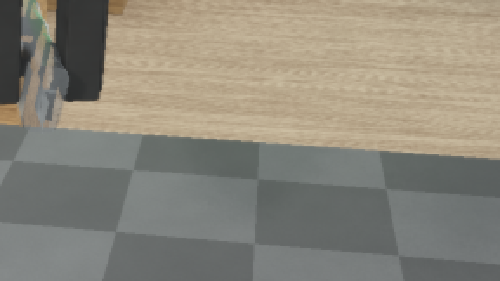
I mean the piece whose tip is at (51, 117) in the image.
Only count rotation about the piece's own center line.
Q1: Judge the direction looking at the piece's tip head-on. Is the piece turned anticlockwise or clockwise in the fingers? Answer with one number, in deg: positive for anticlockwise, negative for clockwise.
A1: -10
